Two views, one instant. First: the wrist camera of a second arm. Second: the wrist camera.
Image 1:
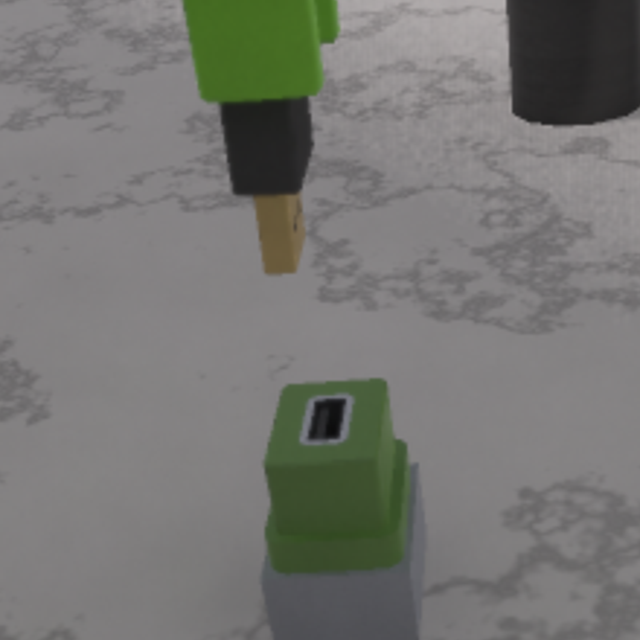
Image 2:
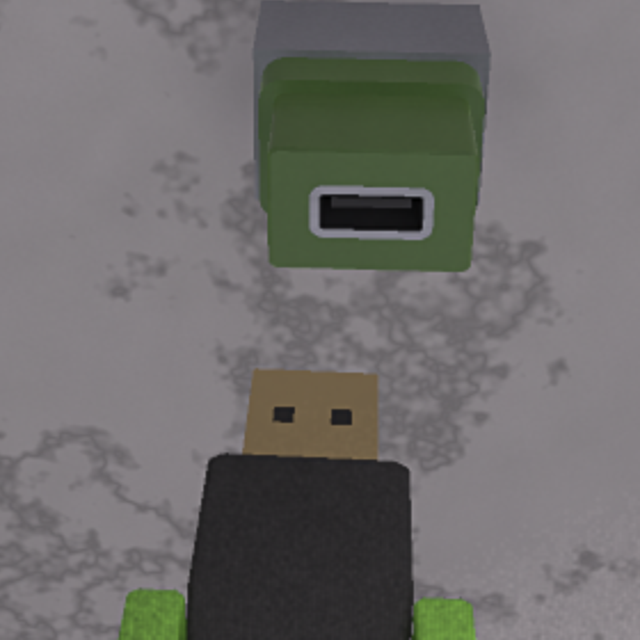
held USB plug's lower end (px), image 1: (285, 255)
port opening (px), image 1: (327, 419)
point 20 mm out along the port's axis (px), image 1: (308, 302)
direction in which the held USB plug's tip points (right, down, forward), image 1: [0.06, 0.77, 0.63]
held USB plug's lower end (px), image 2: (315, 386)
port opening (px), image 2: (371, 212)
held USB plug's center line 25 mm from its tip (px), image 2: (299, 634)
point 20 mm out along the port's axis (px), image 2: (374, 326)
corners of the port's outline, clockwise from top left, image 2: (319, 193), (424, 196), (422, 231), (318, 229)
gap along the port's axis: 30 mm
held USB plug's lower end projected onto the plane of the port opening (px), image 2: (322, 204)
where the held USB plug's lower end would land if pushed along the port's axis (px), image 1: (316, 439)
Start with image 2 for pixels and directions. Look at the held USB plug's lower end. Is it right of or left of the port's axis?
left
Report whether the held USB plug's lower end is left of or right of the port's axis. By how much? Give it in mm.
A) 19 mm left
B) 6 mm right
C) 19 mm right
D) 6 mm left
D
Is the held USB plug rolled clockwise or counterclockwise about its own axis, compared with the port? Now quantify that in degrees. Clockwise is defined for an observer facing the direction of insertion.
0.0°
